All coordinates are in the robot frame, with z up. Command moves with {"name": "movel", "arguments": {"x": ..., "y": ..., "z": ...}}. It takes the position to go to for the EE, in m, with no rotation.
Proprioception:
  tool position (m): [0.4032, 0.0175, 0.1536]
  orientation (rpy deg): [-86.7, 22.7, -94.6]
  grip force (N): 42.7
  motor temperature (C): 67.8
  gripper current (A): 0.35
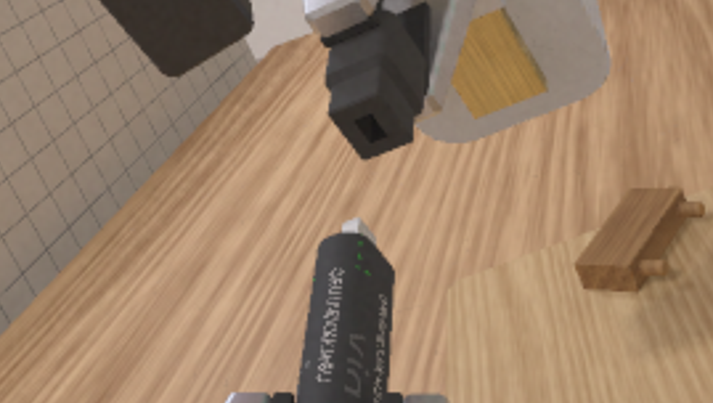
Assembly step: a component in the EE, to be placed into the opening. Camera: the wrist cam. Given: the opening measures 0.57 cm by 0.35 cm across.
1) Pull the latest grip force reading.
42.7 N
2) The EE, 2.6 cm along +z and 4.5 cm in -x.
{"name": "movel", "arguments": {"x": 0.3582, "y": 0.0175, "z": 0.1796}}
